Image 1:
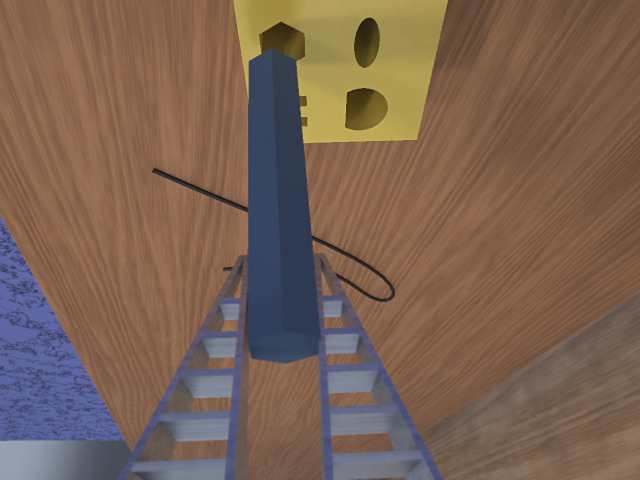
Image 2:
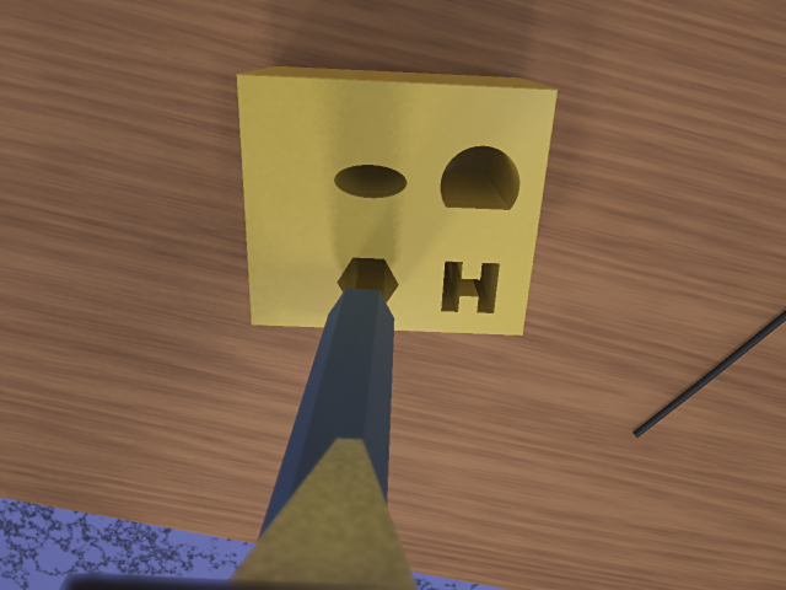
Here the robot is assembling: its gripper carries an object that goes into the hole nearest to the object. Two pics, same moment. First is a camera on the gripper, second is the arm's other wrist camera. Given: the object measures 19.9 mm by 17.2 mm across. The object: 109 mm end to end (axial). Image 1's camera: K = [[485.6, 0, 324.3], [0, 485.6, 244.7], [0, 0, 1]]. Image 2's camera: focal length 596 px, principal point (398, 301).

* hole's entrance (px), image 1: (282, 45)
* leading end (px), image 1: (273, 72)
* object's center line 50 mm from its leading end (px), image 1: (277, 171)
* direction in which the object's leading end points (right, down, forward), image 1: [-0.09, -0.82, 0.57]
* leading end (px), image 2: (361, 316)
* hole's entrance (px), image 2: (367, 283)
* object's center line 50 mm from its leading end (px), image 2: (346, 403)
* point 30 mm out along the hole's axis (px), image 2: (363, 323)
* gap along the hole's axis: 17.9 mm
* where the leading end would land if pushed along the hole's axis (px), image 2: (364, 293)
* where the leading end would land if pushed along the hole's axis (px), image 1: (273, 43)
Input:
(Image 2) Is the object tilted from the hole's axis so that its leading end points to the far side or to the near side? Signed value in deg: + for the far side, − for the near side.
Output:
2
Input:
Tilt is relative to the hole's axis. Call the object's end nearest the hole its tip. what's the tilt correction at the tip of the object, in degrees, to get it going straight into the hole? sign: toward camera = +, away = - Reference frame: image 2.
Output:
+2°
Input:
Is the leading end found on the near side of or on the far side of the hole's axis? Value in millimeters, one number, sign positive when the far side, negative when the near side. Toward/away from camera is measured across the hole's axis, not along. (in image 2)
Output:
3.5
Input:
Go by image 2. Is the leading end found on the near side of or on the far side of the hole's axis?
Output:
far side
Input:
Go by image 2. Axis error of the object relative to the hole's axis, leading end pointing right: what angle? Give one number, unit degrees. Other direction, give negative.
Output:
1
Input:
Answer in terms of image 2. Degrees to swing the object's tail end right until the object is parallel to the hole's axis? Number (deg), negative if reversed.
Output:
1
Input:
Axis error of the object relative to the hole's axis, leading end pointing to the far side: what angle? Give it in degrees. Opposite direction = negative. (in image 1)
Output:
1
